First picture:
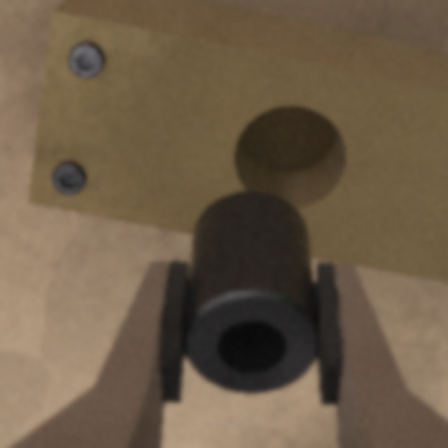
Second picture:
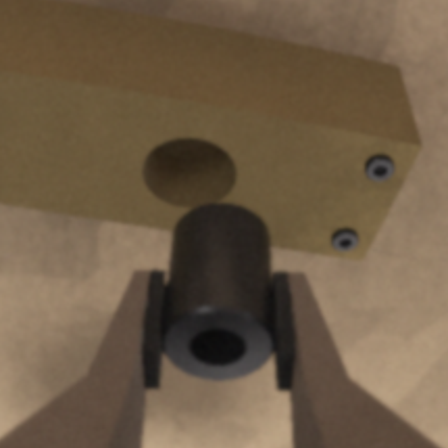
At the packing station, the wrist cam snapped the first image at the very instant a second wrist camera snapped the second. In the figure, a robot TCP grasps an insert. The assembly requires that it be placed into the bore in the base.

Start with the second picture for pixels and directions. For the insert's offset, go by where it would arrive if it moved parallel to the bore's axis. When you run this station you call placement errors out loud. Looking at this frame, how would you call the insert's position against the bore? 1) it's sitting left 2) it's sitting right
2
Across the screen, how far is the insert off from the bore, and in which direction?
5.2 mm to the right
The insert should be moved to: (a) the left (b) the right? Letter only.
a
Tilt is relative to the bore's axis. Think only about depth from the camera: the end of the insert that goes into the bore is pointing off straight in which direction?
Away from the camera
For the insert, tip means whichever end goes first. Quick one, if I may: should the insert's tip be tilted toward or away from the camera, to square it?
Toward
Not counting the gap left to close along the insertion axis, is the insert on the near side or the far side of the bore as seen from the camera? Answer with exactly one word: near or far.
near
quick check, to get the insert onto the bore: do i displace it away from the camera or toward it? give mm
away from the camera, 3.6 mm
